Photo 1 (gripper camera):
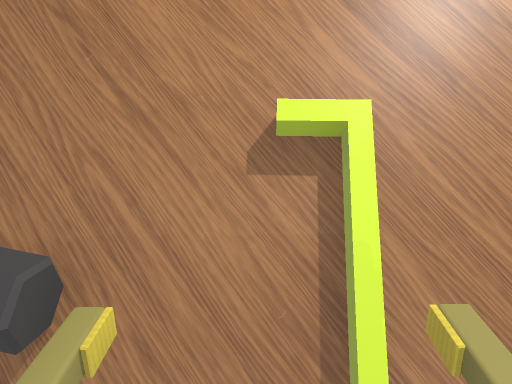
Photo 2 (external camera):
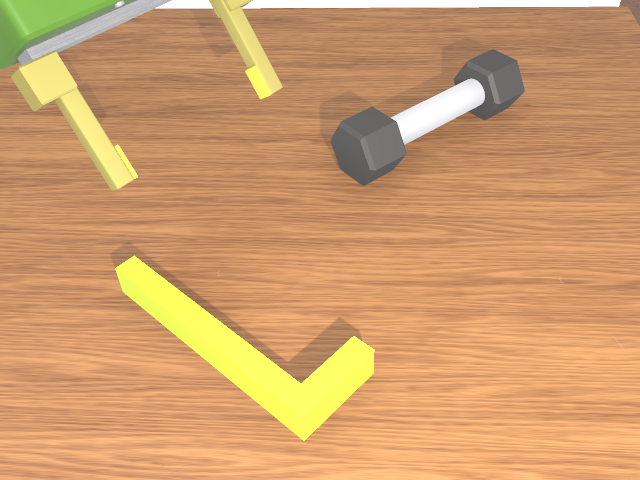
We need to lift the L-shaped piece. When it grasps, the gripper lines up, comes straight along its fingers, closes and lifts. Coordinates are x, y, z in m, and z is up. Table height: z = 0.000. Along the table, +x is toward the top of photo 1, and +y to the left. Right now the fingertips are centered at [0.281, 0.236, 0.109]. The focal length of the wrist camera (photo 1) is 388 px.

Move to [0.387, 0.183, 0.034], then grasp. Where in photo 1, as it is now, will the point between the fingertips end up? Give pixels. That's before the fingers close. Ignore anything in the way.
[358, 125]

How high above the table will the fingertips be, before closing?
0.034 m

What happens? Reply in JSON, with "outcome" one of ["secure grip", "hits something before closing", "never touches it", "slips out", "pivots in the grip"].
{"outcome": "never touches it"}

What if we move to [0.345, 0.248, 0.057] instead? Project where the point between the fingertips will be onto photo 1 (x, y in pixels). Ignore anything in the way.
[244, 182]

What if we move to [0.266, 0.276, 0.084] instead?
[164, 359]

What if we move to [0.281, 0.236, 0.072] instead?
[269, 316]
